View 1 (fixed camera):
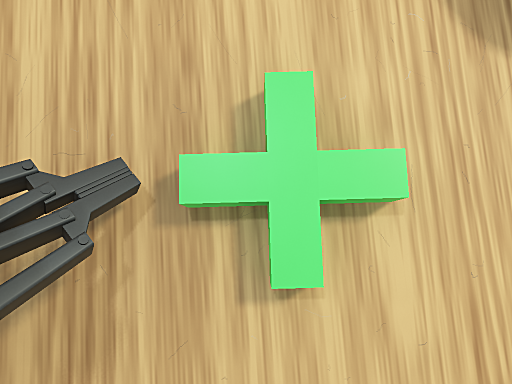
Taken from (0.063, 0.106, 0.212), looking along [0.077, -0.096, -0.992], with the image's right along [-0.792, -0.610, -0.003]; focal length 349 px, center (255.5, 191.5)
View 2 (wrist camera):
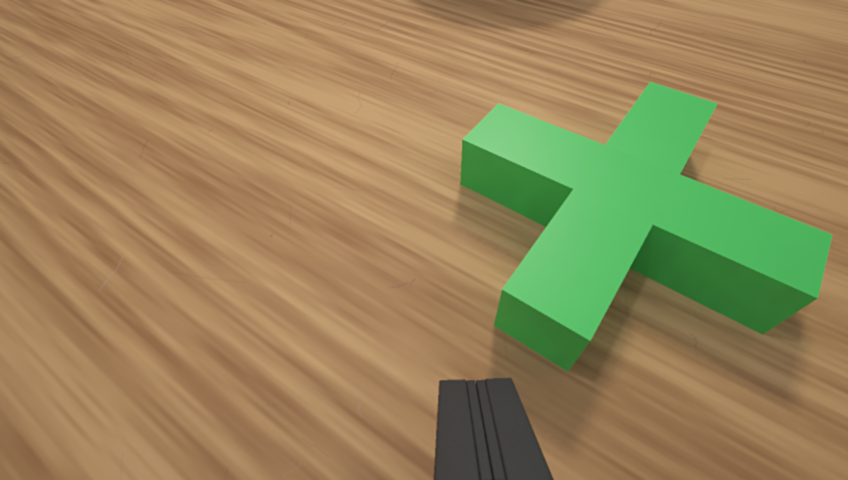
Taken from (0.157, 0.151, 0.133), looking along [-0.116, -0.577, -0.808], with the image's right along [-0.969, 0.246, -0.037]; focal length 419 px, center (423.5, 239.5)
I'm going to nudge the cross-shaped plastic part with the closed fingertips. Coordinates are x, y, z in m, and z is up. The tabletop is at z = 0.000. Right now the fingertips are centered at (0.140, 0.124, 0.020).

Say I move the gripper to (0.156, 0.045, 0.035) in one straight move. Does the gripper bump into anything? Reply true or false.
false
